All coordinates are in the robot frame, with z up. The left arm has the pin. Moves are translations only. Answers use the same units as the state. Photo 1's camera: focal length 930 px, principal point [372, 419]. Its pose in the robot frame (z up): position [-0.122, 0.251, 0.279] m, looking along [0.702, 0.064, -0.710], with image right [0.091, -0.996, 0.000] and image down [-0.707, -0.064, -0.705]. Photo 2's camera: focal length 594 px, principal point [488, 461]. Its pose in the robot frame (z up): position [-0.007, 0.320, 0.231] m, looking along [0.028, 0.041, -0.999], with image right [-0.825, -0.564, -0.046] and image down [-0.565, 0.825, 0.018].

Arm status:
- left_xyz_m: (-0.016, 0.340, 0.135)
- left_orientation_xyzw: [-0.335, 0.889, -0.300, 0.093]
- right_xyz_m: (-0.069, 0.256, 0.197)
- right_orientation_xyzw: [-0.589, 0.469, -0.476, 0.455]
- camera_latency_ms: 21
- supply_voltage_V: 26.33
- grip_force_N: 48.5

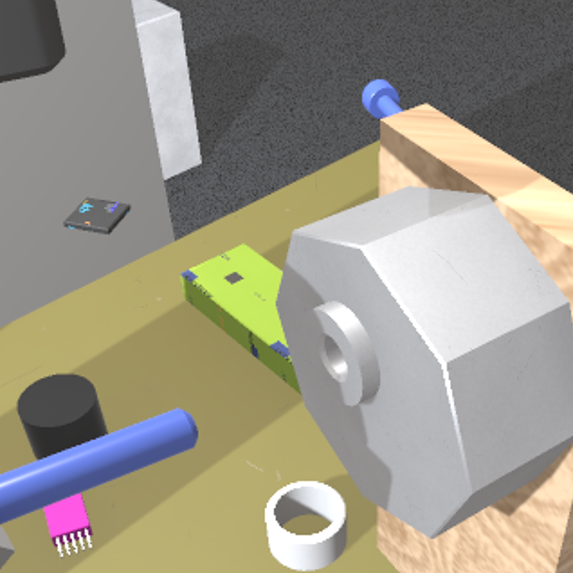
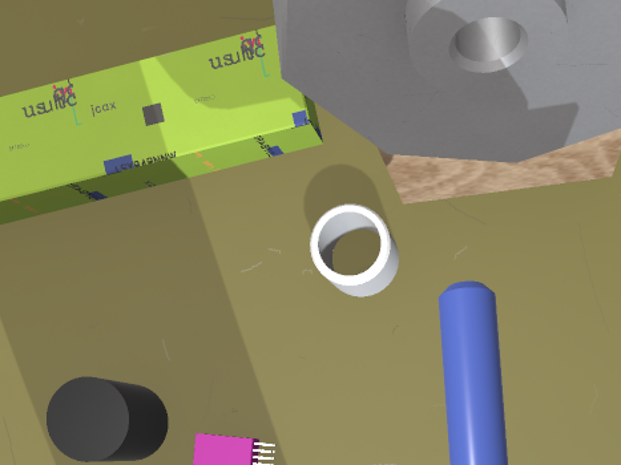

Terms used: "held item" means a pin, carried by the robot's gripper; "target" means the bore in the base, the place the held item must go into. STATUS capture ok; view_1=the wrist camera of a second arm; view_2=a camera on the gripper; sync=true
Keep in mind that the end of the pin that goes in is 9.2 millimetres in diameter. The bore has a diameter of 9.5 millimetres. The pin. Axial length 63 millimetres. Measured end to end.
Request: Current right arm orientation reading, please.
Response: [-0.589, 0.469, -0.476, 0.455]

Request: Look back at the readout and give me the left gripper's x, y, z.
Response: (-0.016, 0.340, 0.135)

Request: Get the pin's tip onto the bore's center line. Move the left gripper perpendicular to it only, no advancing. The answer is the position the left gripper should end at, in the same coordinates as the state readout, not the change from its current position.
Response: (-0.022, 0.335, 0.144)
